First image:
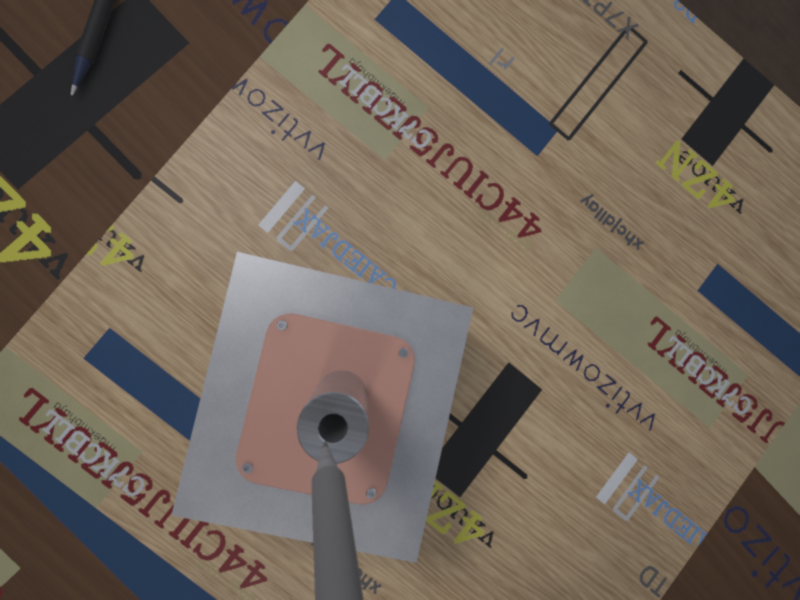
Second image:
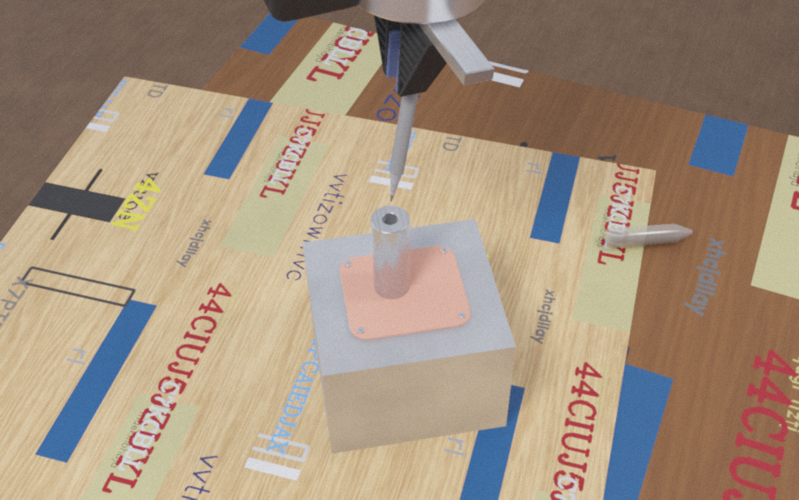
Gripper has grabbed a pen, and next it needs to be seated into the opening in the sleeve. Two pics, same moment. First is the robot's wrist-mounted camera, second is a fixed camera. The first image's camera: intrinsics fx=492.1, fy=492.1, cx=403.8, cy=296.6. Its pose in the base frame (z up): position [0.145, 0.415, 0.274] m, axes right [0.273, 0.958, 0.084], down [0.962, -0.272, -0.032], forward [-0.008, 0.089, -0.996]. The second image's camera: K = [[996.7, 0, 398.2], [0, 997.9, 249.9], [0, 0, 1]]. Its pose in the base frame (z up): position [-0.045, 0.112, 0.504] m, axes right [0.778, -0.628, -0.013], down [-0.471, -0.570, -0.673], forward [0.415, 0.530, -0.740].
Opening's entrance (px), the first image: [332, 428]
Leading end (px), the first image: [324, 442]
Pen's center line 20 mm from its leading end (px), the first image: [328, 487]
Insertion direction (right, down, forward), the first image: [-0.08, 0.03, 1.00]
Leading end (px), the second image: [391, 201]
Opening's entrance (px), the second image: [390, 218]
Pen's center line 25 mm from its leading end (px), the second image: [398, 159]
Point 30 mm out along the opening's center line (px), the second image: [388, 176]
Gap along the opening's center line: 14 mm
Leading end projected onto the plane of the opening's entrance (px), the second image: [391, 220]
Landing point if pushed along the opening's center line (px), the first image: [328, 429]
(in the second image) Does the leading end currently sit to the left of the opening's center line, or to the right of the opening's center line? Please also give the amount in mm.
1 mm right
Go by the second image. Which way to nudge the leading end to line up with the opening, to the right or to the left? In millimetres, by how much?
1 mm left
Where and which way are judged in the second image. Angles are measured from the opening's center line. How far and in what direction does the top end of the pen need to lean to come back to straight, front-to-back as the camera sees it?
11.4° toward the camera
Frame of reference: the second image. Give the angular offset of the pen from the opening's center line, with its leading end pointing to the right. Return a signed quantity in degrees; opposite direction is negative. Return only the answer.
-9.8
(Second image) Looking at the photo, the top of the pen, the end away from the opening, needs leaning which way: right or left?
left
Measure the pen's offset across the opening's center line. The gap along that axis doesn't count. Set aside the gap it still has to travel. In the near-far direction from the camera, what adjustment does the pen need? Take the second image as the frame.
Move it farther from the camera.
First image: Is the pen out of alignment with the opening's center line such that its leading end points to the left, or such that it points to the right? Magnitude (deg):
6.8° left
